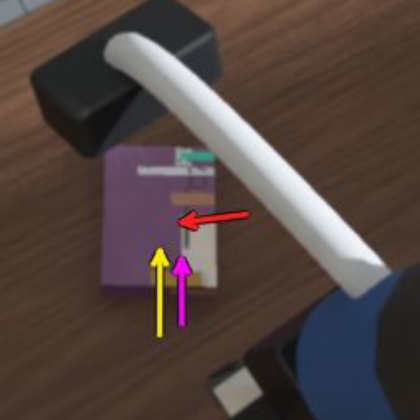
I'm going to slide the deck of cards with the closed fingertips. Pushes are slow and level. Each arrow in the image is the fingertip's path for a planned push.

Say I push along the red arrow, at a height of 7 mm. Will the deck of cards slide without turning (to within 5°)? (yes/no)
yes
